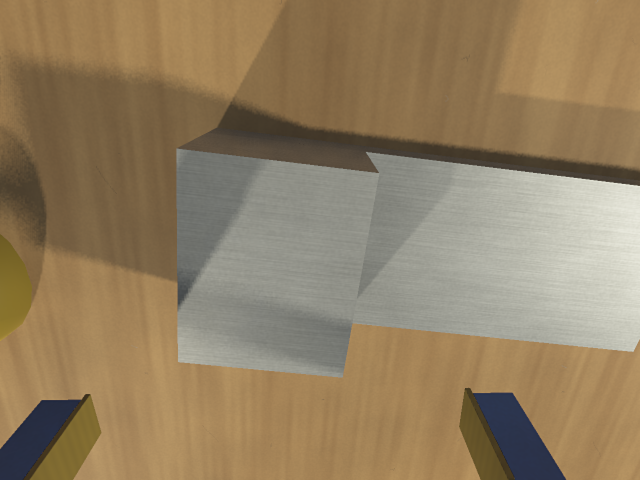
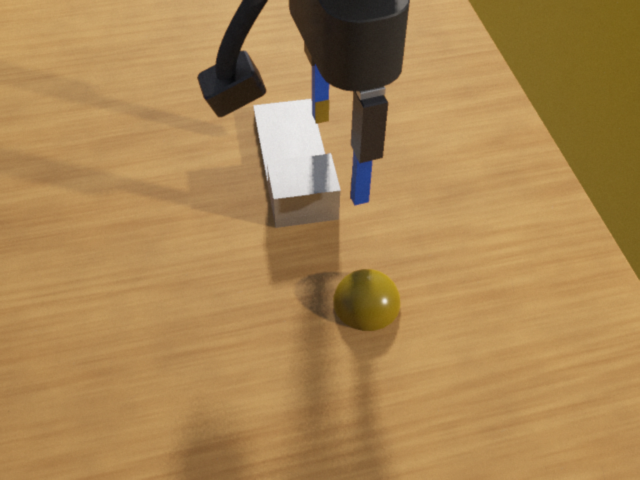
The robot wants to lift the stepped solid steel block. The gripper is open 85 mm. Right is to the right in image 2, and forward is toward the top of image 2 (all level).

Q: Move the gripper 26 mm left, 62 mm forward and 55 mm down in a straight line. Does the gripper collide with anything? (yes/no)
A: yes
